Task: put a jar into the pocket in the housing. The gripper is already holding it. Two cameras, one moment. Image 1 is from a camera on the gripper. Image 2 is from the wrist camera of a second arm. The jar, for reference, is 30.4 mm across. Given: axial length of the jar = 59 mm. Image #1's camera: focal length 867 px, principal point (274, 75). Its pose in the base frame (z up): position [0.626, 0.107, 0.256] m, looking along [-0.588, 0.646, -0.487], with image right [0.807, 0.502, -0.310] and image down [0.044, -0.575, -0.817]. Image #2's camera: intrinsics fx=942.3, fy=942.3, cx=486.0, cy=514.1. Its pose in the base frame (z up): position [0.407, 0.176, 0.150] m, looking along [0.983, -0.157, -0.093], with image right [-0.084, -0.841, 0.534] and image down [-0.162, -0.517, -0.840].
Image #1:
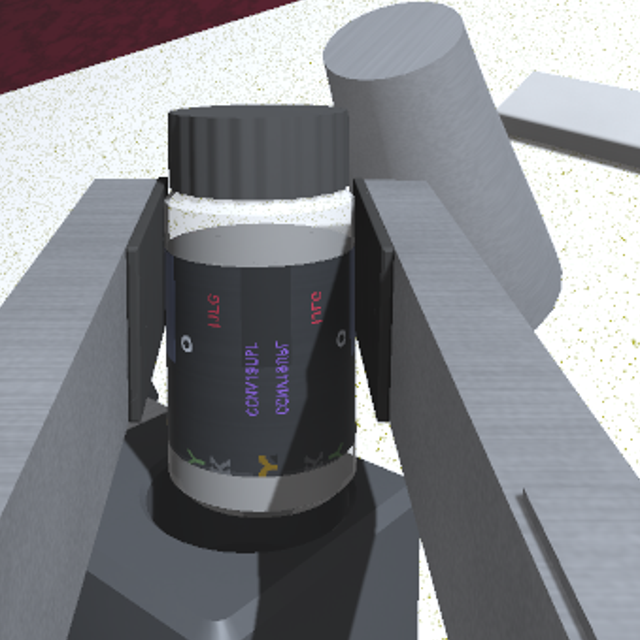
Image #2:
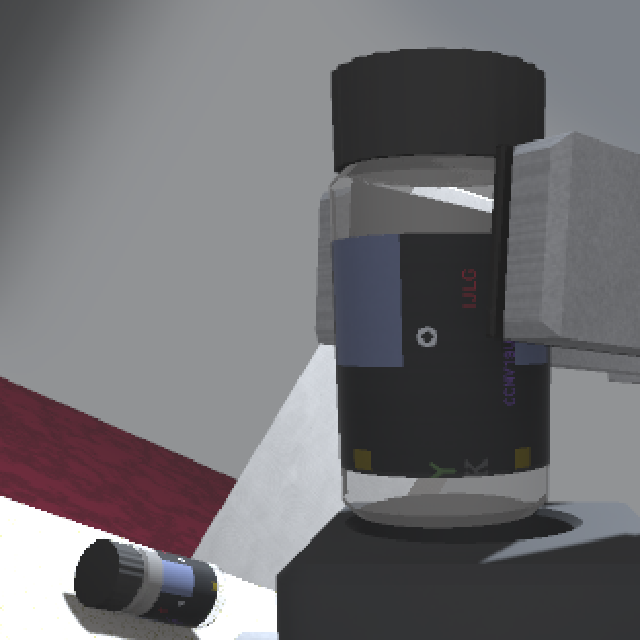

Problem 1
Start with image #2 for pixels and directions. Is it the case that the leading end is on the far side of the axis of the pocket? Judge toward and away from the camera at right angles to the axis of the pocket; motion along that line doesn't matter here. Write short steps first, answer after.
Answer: Image #2: leading end at (446, 509), pocket at (463, 520)
Image #1: leading end at (262, 473), pocket at (248, 486)
Let g be the gap along the axis, d the offset away from image #2's camera, and s the offset to the right in image #2
s ≈ -2.5 mm
In image #2 it looks 1.7 mm out along the axis: 0.99 g + 0.17 d = 1.7
In image #1 it looks 2.4 mm across the axis (right is positive): 0.76 d - 0.65 s = 2.4
Solving: g = 1.5 mm, d = 1.0 mm
=> Yes
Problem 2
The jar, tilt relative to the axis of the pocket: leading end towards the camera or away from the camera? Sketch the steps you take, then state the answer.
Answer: Leading end at (446, 509)
50 mm back along its center line: (439, 152)
If it were straight, that would be at (444, 154)
The difference has a component of 2.6 px towards the camera
At about 1.56 px/mm, that's 2.6 / 1.56 = 1.7 mm
Its tail end leans asin(1.7 / 50) = 2° that way, so its leading end points away from the camera
=> Away
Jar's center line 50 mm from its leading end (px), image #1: (259, 168)
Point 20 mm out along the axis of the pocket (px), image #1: (248, 366)
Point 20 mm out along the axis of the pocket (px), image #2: (463, 383)
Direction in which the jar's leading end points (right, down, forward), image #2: [0.01, 0.98, 0.20]
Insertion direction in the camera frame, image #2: [0.00, 0.99, 0.16]
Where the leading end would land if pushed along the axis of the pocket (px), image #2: (446, 519)
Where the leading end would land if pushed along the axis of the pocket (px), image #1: (262, 482)
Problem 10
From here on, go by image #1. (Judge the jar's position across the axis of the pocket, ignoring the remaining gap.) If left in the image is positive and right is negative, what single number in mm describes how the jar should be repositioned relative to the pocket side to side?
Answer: +2.4 mm
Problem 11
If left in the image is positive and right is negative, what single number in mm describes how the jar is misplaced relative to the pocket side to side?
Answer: -2.4 mm
